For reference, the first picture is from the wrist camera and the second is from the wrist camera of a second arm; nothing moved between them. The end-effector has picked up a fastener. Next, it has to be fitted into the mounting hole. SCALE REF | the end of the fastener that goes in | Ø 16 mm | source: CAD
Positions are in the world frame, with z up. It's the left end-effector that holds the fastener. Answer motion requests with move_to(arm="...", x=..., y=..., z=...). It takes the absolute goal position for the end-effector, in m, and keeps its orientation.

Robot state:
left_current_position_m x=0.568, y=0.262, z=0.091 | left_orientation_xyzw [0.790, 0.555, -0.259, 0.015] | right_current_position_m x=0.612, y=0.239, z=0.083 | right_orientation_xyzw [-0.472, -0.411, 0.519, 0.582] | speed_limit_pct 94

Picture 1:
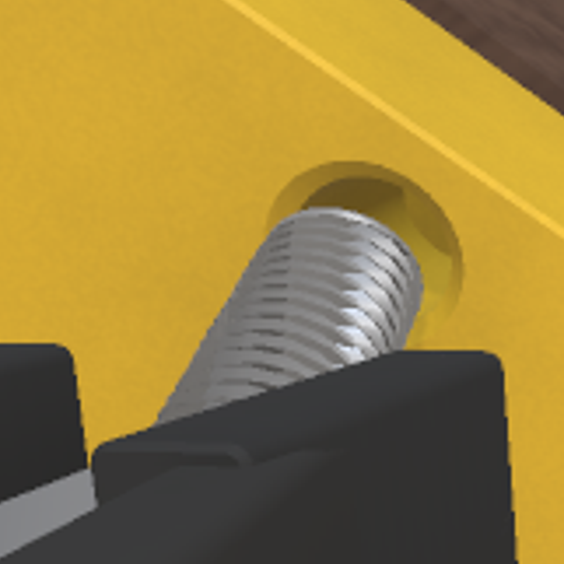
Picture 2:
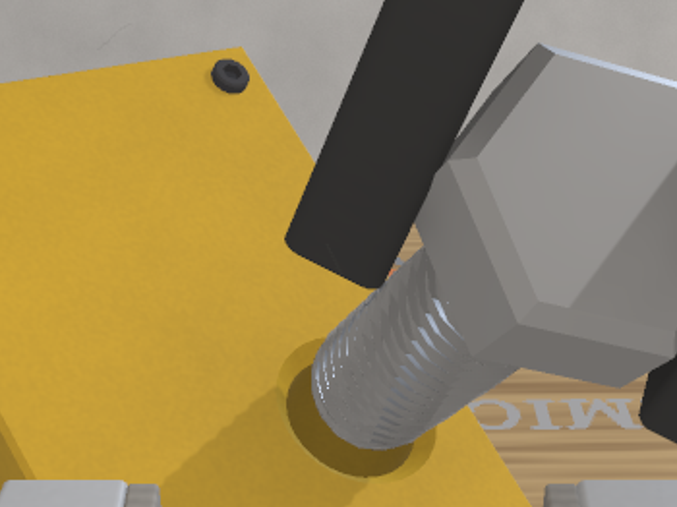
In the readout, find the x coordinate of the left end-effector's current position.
0.568
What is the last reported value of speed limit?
94%
